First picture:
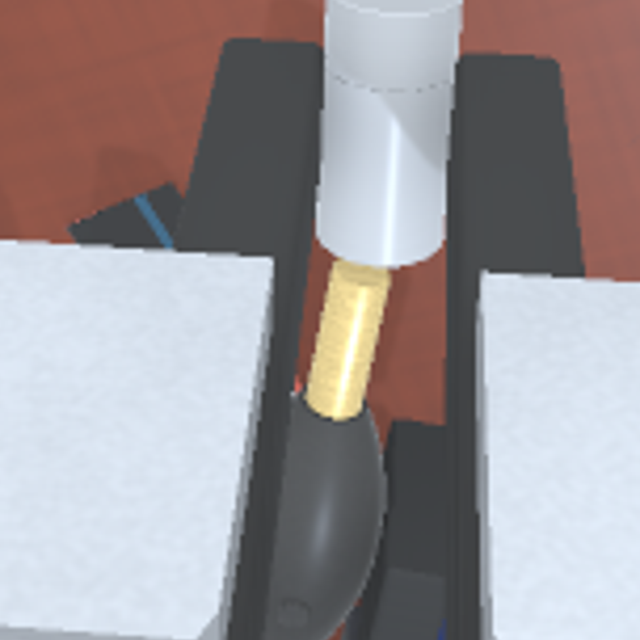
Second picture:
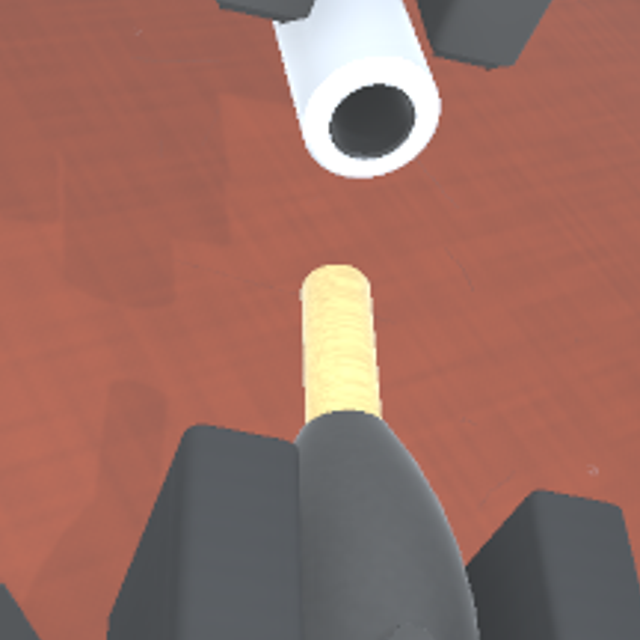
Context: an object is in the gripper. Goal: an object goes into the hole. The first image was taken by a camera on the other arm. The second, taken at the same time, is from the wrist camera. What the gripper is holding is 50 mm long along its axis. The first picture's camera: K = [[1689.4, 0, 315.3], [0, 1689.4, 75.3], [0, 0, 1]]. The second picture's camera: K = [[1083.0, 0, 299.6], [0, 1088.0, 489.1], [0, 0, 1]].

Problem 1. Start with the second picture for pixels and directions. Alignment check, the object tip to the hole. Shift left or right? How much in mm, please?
right, 6.7 mm
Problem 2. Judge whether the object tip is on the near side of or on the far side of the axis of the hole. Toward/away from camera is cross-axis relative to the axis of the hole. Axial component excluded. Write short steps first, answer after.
The second picture: leading end at (335, 288), hole at (372, 123)
The first picture: leading end at (361, 270), hole at (379, 236)
Let g be the gap along the axis, d the offset away from the second picture's camera, and s the offset to the right in the second picture
s ≈ -6.7 mm
In the second picture it looks 11.3 mm out along the axis: 0.62 g + 0.79 d + 0.05 s = 11.3
In the first picture it looks 3.4 mm out along the axis: 0.87 g - 0.4 d + 0.27 s = 3.4
Solving: g = 9.4 mm, d = 7.4 mm
Final answer: far side
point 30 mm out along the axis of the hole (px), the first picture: (362, 506)
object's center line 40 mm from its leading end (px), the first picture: (295, 575)
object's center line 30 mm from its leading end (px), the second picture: (354, 603)
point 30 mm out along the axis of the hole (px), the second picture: (462, 399)
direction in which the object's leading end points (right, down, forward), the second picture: [-0.02, -0.81, 0.58]
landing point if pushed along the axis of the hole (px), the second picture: (316, 214)
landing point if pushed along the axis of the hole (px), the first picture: (366, 185)
